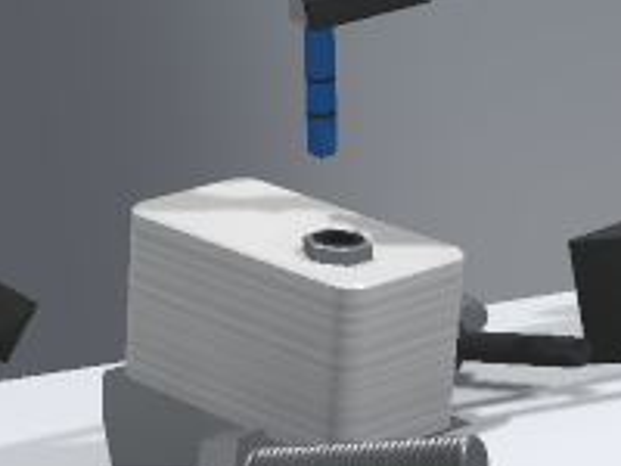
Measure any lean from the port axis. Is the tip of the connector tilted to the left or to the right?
The tip is tilted to the right.
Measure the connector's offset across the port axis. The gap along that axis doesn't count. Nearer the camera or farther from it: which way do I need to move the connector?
Nearer the camera.
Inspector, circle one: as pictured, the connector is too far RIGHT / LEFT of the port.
Left
